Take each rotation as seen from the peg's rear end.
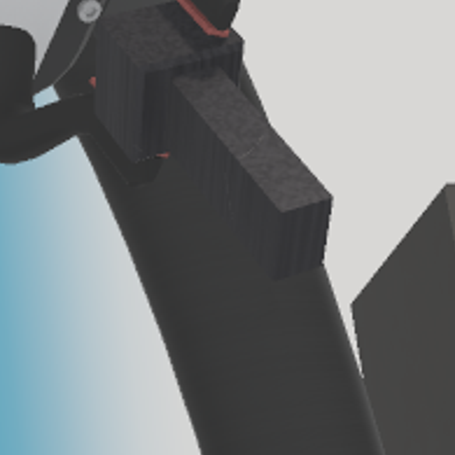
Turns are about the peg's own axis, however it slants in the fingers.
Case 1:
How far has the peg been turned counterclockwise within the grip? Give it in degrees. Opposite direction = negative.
-23.7
